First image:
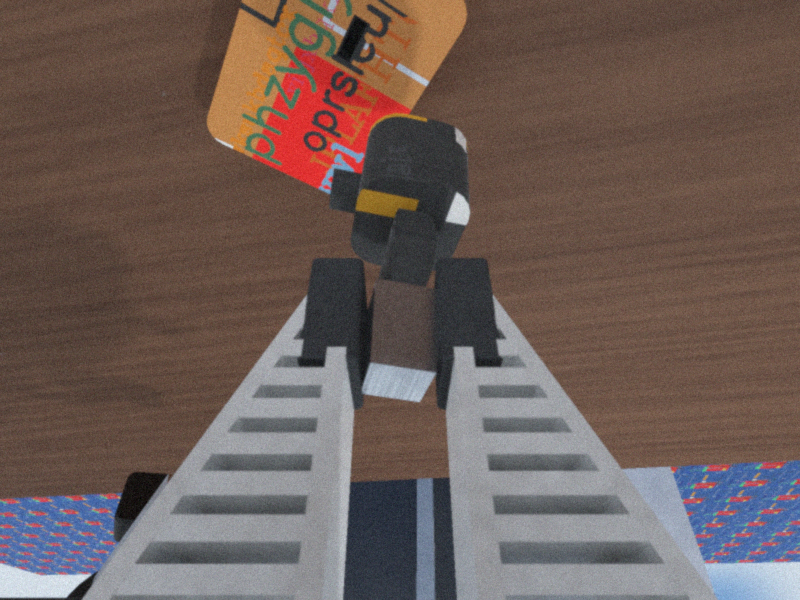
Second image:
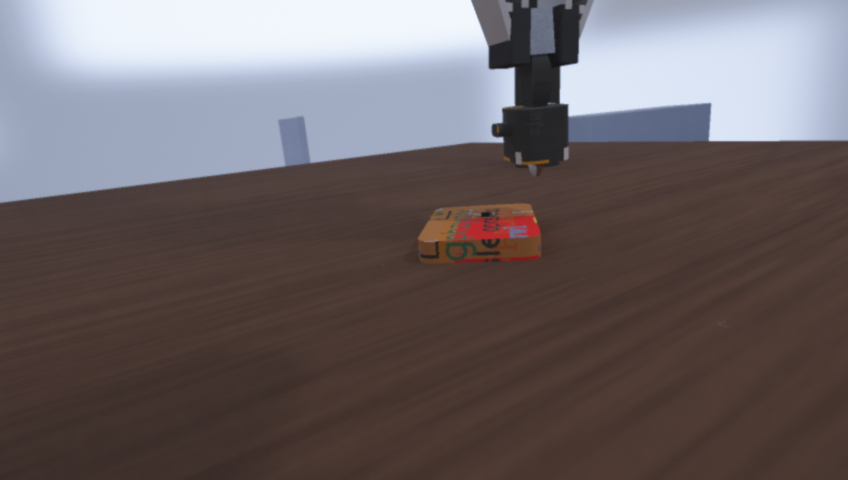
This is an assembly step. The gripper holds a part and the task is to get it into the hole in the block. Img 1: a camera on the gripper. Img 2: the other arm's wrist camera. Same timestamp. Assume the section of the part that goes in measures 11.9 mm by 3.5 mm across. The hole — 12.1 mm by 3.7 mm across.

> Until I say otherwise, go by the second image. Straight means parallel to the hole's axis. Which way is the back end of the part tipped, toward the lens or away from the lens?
Toward the lens
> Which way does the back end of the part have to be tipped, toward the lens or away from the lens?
Away from the lens
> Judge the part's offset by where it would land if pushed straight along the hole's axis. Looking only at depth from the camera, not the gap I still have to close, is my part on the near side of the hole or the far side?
It's on the near side.
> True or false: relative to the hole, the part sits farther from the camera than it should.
False
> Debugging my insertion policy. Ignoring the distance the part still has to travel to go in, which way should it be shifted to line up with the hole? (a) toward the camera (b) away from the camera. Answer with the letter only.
b
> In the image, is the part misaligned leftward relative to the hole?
No
